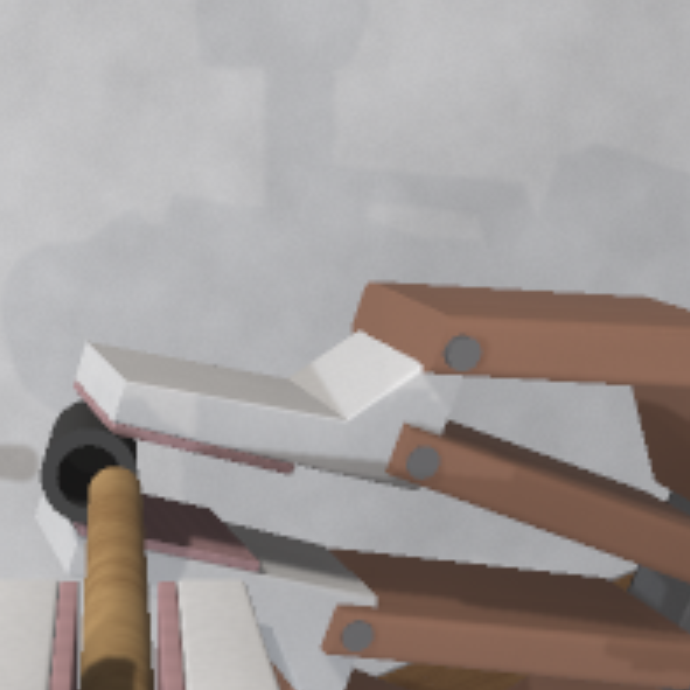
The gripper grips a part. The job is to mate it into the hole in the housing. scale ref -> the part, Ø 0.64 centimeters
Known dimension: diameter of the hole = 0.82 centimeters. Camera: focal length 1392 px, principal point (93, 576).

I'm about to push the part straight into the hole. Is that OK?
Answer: No. Swing the part's tail end 7° toward the top of the picture, pivoting on its tip. Move the part 3.4 mm to the left. Then slide it straight in.
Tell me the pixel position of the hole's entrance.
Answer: (89, 477)
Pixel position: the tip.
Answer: (115, 492)
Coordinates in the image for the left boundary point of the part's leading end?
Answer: (89, 492)
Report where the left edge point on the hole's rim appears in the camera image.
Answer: (56, 476)
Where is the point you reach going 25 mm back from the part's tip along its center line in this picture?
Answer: (116, 570)
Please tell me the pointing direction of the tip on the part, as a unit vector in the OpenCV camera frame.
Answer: [0.01, -0.38, 0.92]
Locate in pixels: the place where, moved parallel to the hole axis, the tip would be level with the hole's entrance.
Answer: (115, 476)
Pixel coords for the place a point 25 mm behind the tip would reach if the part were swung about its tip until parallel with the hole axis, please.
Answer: (114, 542)
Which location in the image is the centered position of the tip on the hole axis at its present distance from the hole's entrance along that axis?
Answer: (87, 492)
